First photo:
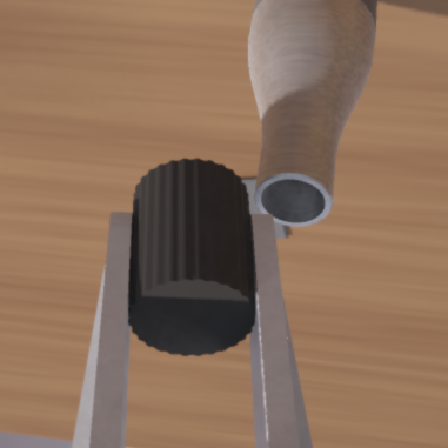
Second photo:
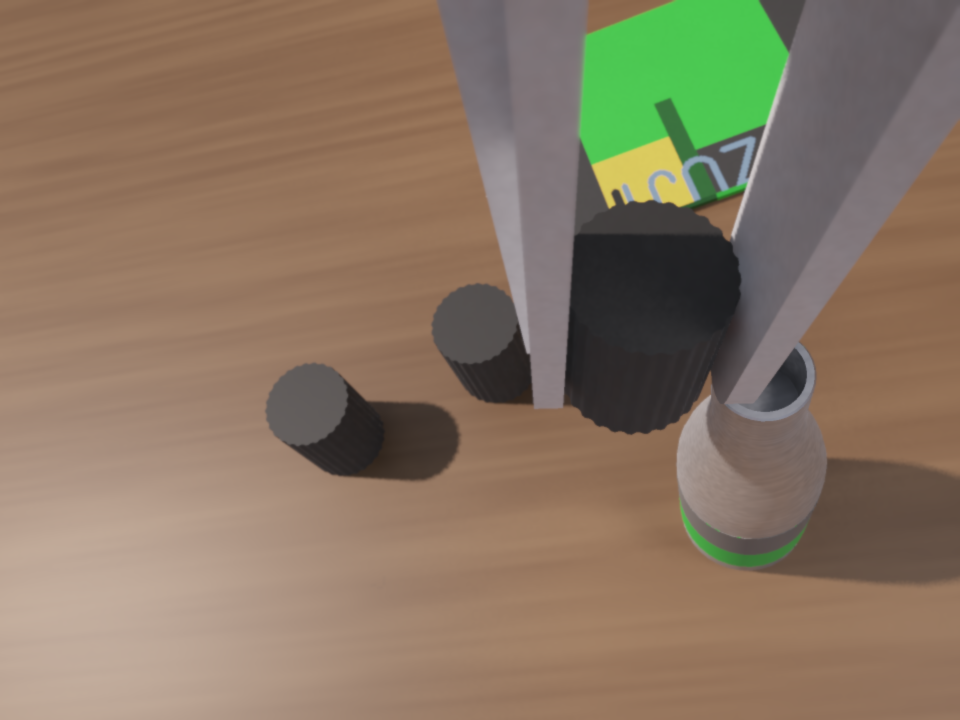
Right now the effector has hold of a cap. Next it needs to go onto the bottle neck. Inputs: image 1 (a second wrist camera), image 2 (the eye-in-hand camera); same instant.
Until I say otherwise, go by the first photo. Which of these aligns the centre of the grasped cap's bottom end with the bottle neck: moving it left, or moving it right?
Right
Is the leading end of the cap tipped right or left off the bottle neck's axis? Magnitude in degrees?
9° left
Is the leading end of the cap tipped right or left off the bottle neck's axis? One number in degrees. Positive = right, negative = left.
-9
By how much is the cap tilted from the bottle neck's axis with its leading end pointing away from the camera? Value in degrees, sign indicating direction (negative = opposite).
1
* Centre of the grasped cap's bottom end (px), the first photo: (190, 198)
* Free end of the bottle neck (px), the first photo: (293, 201)
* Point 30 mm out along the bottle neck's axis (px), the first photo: (270, 397)
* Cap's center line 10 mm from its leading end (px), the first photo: (191, 257)
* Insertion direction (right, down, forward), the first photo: [0.16, -0.67, 0.72]
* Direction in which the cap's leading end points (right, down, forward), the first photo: [-0.01, -0.67, 0.74]
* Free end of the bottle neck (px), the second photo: (763, 373)
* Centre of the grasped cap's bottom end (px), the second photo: (631, 366)
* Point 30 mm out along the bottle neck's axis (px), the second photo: (786, 223)
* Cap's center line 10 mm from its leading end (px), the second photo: (640, 323)
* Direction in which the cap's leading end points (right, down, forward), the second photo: [0.07, 0.41, 0.91]
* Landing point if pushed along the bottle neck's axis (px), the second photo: (633, 376)
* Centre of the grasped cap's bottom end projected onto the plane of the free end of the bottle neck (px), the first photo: (194, 183)
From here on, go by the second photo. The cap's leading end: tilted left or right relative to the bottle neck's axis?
Left
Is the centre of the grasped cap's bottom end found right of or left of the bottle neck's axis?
Left
